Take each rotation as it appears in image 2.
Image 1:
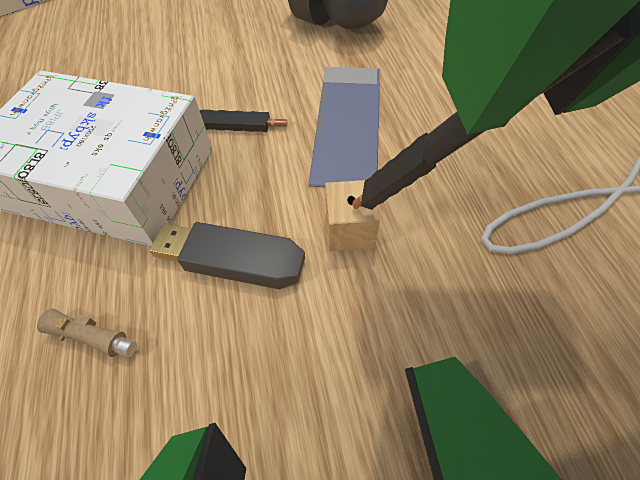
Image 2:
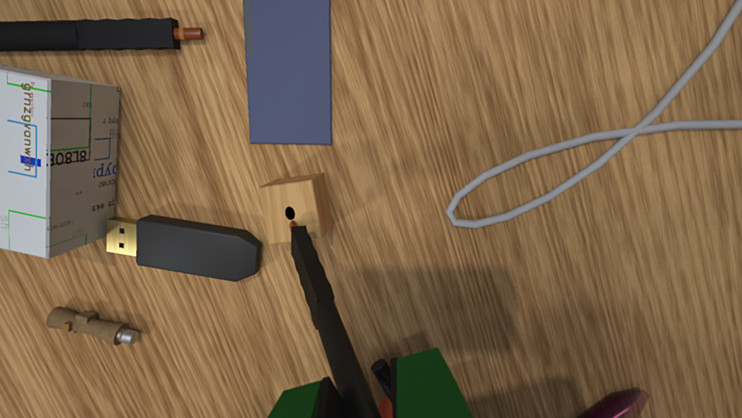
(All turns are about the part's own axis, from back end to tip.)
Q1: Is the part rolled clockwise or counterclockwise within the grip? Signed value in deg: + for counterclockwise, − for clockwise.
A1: -27
